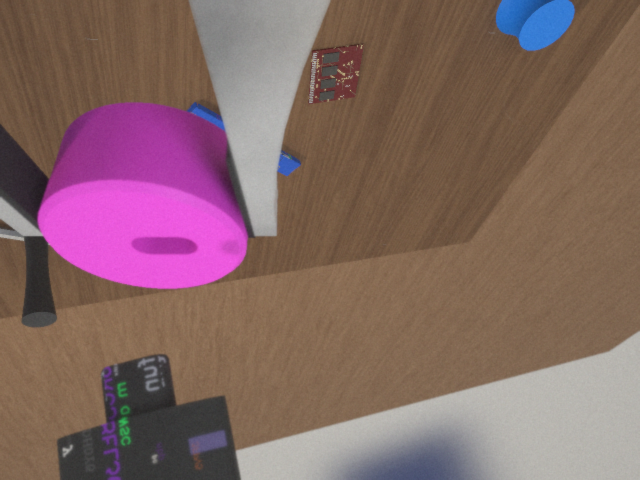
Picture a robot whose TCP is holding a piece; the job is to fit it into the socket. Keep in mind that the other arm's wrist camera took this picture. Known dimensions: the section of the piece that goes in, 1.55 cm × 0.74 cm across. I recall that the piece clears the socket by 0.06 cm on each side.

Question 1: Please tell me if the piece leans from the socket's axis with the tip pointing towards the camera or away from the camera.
Towards

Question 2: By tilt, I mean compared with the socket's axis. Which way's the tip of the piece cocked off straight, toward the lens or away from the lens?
Toward

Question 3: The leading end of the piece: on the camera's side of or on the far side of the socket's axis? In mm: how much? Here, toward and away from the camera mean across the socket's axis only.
Far side, 4 mm

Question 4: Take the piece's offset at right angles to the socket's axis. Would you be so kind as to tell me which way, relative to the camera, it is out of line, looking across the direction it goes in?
Away from the camera

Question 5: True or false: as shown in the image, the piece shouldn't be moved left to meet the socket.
True

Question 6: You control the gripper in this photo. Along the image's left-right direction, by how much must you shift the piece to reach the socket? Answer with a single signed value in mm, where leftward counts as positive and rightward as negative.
-2 mm

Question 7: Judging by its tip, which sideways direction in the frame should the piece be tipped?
Right

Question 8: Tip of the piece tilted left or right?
Left
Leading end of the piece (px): [134, 362]
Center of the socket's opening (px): [164, 246]
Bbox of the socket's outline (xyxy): [131, 237, 197, 254]
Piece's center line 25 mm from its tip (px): [150, 475]
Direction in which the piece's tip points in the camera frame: [-0.25, -0.90, 0.35]
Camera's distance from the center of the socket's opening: 14.5 cm
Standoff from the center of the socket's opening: 30 mm
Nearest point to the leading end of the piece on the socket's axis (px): [145, 357]
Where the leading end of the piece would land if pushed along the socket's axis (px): [154, 253]
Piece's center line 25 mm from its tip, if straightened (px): [113, 478]
